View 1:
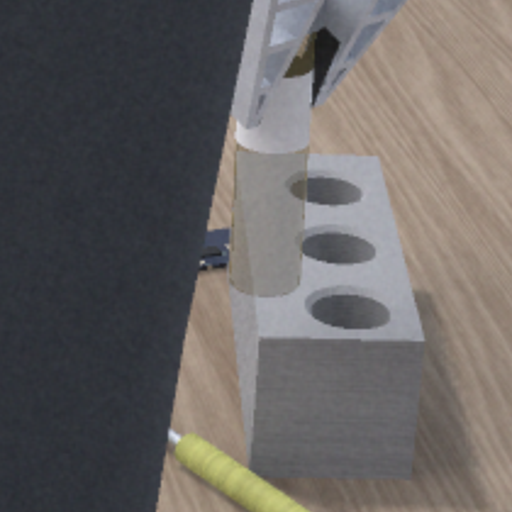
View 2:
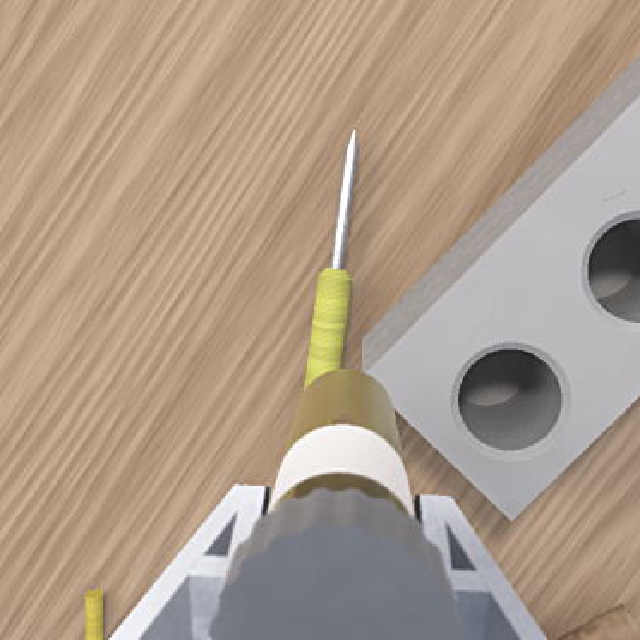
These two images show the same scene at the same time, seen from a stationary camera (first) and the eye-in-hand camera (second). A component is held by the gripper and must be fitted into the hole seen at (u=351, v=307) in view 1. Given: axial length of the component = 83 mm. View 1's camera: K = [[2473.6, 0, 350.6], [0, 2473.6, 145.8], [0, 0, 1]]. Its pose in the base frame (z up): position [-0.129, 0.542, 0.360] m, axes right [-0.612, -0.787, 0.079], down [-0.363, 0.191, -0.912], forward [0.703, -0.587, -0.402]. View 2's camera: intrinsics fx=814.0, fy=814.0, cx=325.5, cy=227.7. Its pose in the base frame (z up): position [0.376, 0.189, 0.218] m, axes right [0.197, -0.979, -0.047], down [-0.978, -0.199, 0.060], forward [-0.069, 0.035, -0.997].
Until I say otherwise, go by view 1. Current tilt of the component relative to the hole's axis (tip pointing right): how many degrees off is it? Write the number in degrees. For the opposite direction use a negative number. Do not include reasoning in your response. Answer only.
1.0
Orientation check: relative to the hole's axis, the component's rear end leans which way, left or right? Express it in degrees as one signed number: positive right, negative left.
-1.0
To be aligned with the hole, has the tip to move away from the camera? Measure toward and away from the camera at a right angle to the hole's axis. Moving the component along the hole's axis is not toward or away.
yes
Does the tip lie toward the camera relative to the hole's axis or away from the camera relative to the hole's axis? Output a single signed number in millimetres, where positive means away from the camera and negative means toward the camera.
-25.9
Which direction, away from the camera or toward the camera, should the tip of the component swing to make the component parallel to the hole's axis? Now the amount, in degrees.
away, 1.7 deg
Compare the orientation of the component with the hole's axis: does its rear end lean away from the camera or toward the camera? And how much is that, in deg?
away, 1.7 deg
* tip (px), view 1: (264, 283)
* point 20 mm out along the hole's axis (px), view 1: (356, 242)
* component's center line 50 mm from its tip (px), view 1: (274, 107)
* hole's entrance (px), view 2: (511, 402)
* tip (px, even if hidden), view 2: (345, 416)
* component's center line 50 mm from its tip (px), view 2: (341, 513)
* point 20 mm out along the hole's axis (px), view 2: (530, 430)
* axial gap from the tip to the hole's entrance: 18.4 mm
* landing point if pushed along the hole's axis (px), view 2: (347, 391)
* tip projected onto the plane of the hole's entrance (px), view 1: (260, 344)
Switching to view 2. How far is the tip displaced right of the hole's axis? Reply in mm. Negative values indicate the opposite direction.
-33.1
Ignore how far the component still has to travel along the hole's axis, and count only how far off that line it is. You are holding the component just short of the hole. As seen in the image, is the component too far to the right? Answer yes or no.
No
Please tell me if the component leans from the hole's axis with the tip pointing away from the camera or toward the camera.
away
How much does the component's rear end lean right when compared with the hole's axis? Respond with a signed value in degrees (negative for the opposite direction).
1.2
